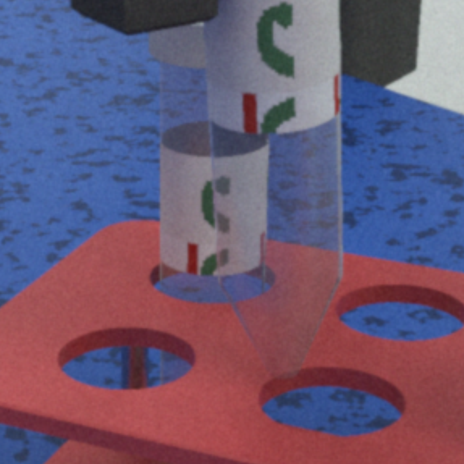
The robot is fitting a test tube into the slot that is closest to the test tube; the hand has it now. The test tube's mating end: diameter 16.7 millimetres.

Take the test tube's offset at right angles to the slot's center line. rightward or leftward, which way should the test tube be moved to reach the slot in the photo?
rightward
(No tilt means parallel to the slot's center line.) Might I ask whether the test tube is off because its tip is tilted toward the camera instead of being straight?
No
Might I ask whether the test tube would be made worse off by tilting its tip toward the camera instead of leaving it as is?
No
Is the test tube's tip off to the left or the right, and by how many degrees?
The right, 4°
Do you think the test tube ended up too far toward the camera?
No
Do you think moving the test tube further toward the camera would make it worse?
No
